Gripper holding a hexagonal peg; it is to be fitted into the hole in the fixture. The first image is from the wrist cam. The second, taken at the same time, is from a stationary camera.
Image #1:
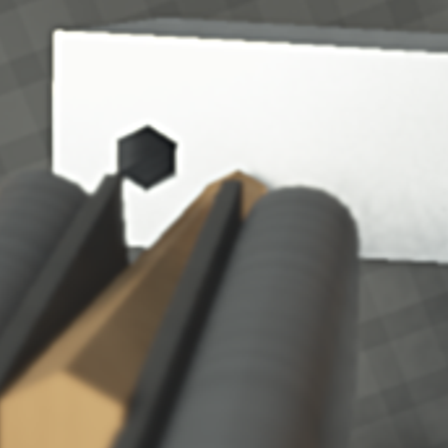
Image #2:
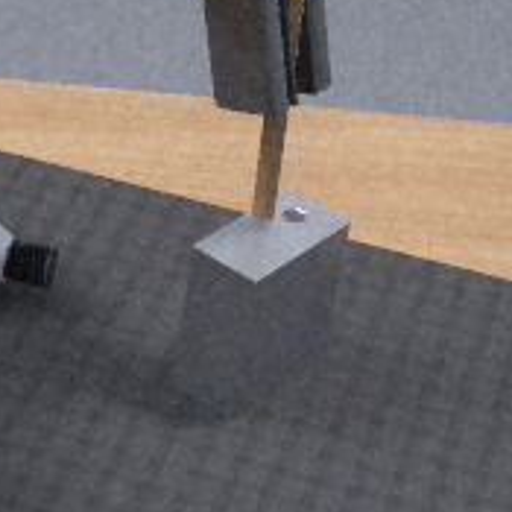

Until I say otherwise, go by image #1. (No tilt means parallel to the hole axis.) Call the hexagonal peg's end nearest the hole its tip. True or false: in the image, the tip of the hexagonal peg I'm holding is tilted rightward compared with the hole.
False

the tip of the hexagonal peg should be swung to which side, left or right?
right

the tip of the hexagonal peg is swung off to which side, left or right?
left

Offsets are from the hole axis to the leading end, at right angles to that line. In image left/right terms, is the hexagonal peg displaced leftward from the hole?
No

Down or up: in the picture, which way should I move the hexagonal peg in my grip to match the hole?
up
